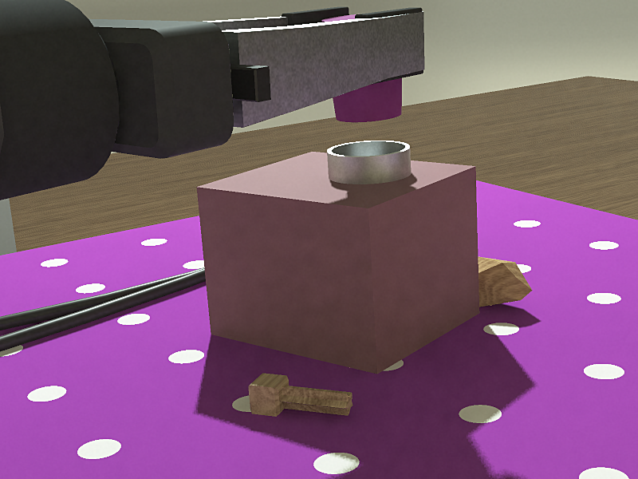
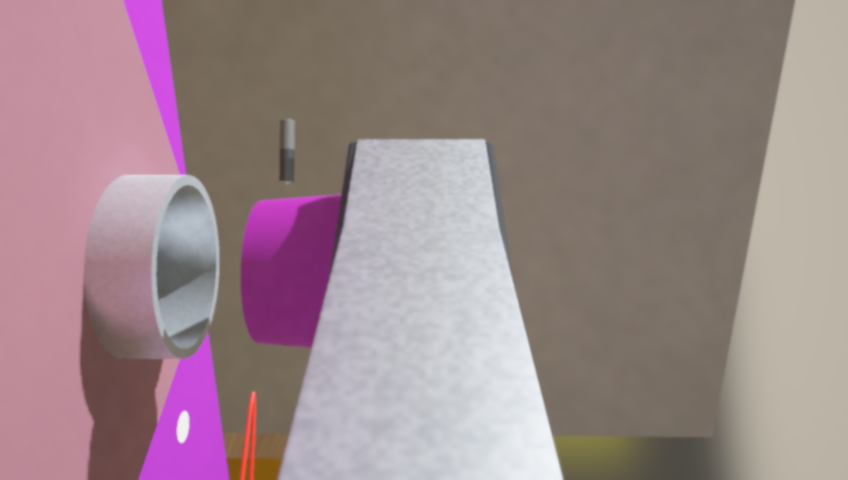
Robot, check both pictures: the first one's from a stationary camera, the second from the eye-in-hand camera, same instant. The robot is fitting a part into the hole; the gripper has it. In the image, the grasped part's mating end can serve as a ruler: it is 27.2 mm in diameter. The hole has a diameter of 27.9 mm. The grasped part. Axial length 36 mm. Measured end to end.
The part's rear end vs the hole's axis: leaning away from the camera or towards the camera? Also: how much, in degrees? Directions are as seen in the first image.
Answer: 0.2° towards

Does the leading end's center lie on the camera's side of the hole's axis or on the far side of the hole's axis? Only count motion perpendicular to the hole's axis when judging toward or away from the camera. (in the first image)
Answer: camera's side

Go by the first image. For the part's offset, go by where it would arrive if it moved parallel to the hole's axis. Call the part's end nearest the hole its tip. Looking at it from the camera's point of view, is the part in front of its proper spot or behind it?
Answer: front
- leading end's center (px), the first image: (368, 116)
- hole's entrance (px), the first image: (368, 148)
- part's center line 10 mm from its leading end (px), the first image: (366, 89)
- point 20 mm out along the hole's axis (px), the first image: (365, 95)
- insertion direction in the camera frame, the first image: [0.06, 0.96, 0.27]
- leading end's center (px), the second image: (262, 271)
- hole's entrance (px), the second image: (189, 266)
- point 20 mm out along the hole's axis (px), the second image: (306, 266)
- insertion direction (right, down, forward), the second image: [-1.00, 0.00, 0.02]
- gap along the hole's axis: 12.4 mm
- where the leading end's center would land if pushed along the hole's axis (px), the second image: (191, 271)
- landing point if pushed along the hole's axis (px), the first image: (370, 148)
